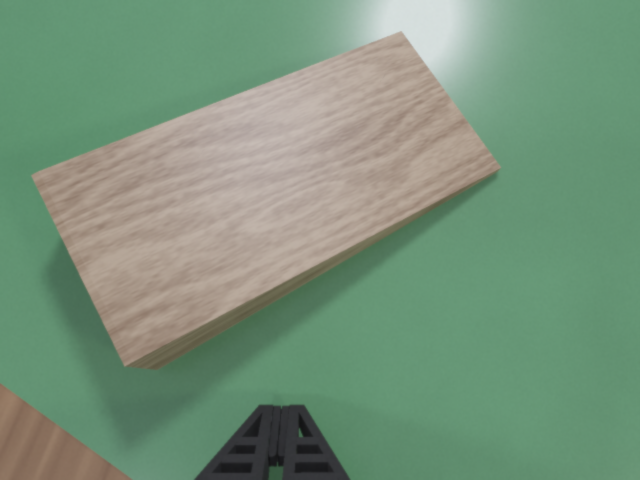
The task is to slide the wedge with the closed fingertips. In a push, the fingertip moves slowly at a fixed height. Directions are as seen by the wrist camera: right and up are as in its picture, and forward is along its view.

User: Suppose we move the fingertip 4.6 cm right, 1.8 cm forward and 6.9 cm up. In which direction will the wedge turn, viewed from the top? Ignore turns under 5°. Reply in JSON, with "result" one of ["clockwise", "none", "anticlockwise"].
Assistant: {"result": "anticlockwise"}

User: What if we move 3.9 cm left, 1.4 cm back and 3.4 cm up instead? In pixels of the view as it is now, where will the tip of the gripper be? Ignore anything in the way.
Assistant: [110, 284]

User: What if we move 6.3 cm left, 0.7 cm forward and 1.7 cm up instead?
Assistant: [51, 339]
